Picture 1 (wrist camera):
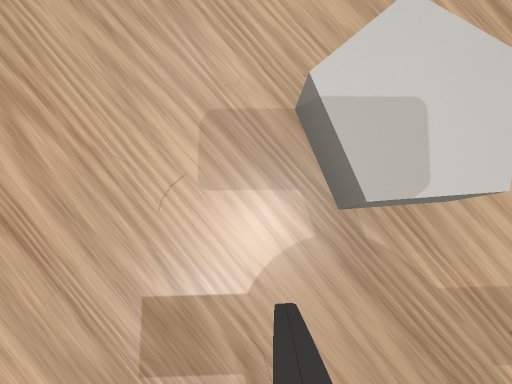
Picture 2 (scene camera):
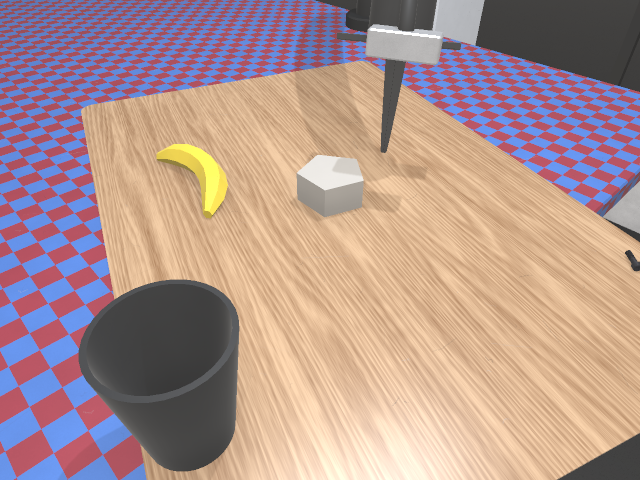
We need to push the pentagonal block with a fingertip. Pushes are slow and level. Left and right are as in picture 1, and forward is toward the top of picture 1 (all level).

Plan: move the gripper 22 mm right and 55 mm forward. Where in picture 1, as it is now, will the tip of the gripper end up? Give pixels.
[358, 116]

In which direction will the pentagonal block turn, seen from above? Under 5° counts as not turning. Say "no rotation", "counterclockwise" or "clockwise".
clockwise
